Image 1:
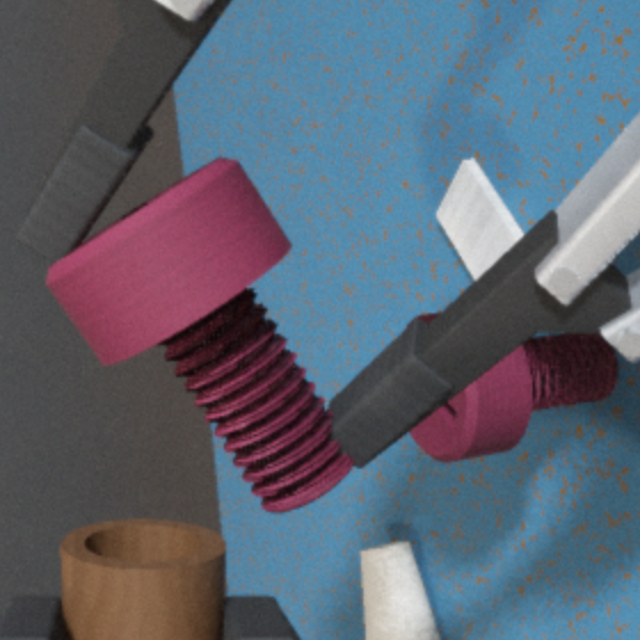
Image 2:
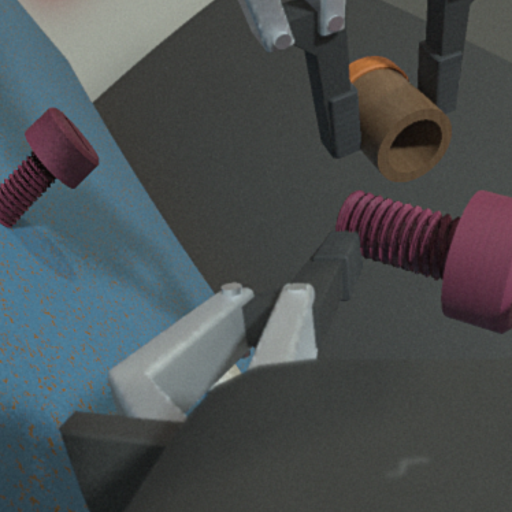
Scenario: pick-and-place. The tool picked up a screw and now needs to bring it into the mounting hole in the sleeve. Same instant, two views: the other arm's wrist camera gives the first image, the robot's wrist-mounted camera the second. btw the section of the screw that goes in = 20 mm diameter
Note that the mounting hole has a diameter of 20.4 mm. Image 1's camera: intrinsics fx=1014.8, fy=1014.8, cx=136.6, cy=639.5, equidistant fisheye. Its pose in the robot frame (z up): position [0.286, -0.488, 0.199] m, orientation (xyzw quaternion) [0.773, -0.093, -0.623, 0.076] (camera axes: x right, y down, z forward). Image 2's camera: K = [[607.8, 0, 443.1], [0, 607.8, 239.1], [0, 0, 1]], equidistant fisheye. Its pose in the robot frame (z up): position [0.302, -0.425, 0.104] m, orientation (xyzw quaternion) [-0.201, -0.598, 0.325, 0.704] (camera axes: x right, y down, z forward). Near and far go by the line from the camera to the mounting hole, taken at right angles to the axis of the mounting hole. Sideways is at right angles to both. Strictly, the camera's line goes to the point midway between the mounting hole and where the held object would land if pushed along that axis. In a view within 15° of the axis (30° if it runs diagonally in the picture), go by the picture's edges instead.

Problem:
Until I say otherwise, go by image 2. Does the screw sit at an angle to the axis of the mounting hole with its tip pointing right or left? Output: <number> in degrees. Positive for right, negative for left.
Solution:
-31
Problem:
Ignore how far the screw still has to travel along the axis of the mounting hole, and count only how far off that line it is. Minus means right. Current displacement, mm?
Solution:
31 mm
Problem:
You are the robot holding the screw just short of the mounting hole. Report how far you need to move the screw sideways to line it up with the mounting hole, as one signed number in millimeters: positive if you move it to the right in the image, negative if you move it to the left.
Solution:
+31 mm
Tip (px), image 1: [310, 482]
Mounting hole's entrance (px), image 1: [143, 542]
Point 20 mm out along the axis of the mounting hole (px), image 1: [144, 427]
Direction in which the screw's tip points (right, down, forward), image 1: [0.55, 0.75, 0.36]
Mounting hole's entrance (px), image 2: [415, 146]
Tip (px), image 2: [349, 220]
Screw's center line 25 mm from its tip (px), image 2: [424, 241]
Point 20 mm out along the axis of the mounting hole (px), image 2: [451, 182]
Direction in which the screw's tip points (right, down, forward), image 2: [-0.92, -0.26, 0.28]
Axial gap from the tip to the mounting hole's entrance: 9 mm
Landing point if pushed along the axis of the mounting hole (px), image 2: [337, 204]
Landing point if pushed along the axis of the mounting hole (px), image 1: [307, 528]
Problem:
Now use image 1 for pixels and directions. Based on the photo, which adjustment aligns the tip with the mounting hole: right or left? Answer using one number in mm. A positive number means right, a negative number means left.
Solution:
-29
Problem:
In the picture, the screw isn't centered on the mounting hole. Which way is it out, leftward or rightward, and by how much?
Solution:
Rightward, 29 mm
